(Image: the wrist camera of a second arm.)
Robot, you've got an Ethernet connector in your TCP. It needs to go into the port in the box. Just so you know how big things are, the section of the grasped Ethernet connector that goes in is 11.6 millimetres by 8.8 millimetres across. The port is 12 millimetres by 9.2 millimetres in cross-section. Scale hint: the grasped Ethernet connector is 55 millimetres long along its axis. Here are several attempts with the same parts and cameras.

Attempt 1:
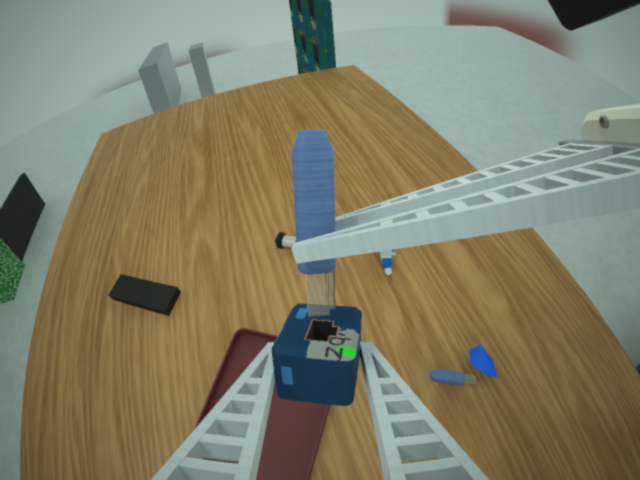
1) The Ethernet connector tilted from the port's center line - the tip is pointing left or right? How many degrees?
right, 1 degree

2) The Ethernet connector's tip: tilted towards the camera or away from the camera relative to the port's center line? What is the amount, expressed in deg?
away, 2 degrees

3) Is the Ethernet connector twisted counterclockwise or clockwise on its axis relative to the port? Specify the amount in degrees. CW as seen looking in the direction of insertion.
counterclockwise, 15 degrees

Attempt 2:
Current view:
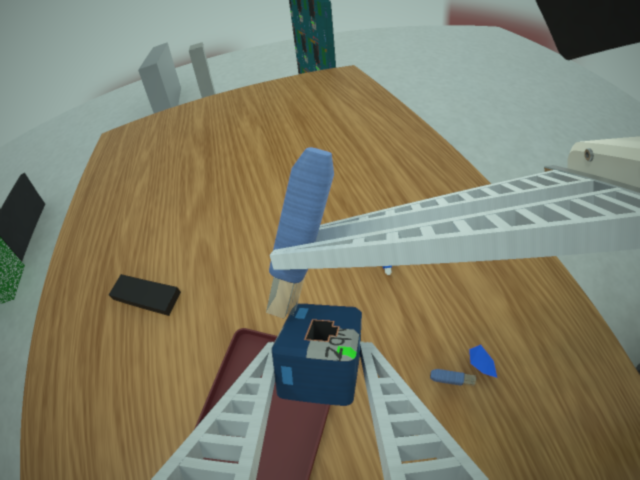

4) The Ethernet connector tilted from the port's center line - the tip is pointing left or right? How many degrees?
left, 15 degrees

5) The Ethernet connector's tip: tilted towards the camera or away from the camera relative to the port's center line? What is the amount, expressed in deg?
away, 7 degrees

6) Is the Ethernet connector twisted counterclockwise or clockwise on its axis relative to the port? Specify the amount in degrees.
0 degrees

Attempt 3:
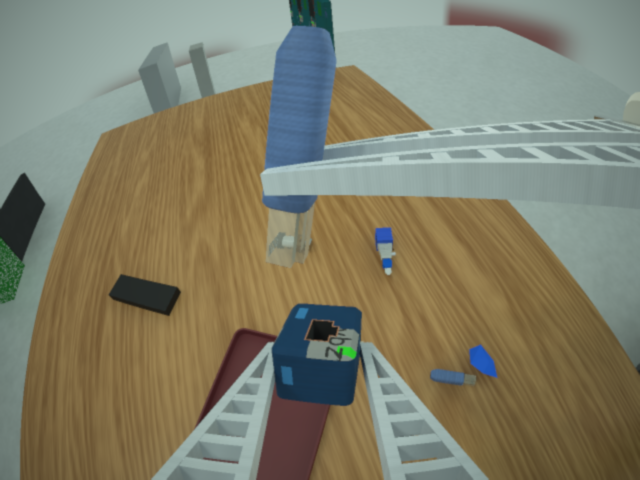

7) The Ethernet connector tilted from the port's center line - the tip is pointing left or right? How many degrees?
left, 8 degrees

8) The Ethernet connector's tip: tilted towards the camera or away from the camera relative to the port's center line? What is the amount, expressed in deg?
away, 10 degrees

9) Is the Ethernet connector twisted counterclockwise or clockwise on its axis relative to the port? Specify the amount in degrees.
clockwise, 2 degrees

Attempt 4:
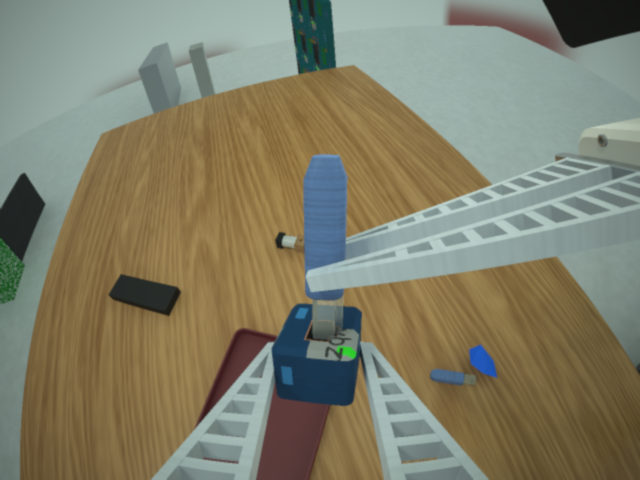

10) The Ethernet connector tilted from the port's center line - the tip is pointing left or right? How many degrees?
left, 1 degree

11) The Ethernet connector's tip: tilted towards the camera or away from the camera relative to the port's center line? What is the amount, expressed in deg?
away, 2 degrees

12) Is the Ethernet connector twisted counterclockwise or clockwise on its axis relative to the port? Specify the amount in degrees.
counterclockwise, 4 degrees

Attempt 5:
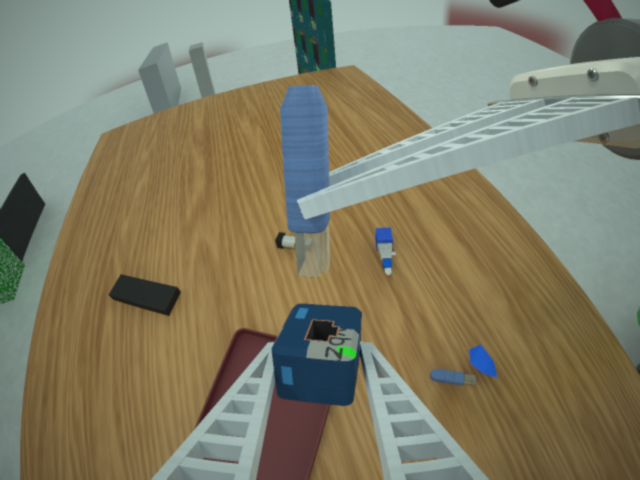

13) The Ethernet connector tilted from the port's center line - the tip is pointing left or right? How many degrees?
right, 1 degree

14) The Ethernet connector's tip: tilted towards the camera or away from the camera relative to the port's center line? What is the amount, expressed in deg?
away, 7 degrees

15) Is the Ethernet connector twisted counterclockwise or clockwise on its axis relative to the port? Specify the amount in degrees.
0 degrees

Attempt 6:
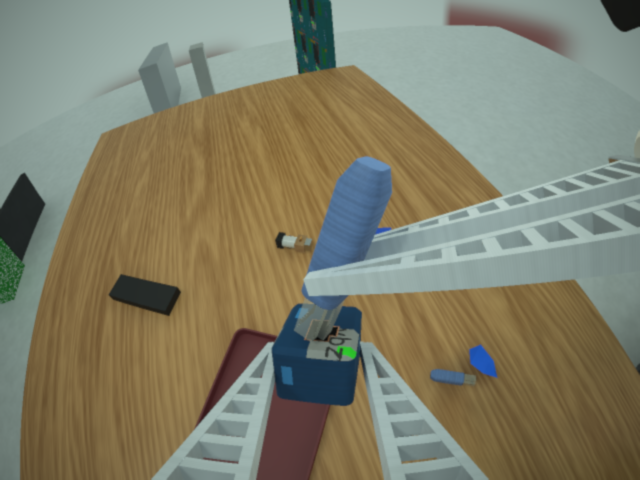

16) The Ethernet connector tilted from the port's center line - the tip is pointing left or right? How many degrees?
left, 16 degrees

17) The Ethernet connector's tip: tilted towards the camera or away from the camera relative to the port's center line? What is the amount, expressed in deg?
away, 14 degrees

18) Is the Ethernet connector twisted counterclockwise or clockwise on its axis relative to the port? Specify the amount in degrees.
clockwise, 20 degrees
